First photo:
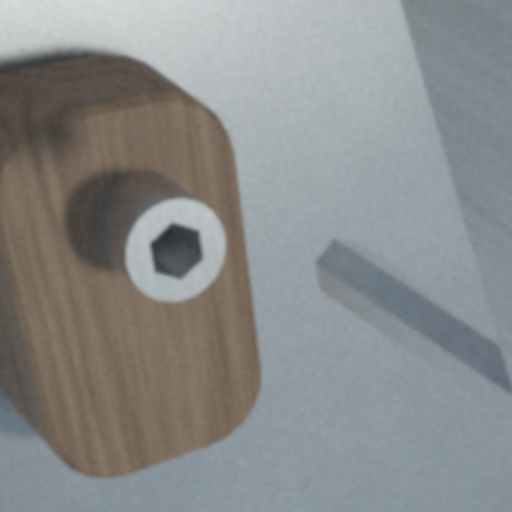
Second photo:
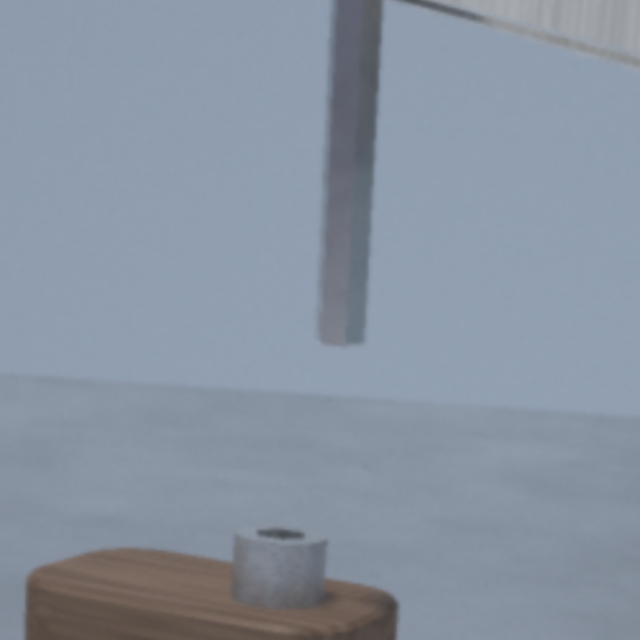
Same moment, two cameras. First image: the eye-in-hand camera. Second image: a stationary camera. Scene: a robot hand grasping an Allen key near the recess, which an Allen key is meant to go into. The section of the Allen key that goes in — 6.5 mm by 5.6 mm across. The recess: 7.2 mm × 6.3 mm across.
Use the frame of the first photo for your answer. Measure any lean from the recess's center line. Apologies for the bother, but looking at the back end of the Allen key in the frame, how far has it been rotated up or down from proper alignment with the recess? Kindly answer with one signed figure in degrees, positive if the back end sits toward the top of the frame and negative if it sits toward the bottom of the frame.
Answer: +2.8°
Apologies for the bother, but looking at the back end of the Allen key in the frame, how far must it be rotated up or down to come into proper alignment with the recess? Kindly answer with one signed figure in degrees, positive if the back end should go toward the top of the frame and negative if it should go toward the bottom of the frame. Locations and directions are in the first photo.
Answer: -2.8°
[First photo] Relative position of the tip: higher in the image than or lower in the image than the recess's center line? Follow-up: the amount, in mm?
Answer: 9.9 mm higher
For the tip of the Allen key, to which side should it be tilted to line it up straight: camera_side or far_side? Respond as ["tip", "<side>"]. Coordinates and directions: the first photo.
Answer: ["tip", "far_side"]
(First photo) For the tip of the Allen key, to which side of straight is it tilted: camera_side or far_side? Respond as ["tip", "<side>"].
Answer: ["tip", "camera_side"]
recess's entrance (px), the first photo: (176, 251)
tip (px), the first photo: (337, 264)
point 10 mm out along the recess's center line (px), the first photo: (220, 288)
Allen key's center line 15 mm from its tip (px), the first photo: (428, 325)
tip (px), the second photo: (339, 342)
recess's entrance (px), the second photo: (281, 534)
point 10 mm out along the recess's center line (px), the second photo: (286, 459)
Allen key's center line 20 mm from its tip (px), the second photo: (348, 180)
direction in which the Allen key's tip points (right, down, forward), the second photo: [-0.07, 0.97, 0.25]
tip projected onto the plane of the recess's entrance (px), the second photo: (324, 550)
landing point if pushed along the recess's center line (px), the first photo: (208, 166)
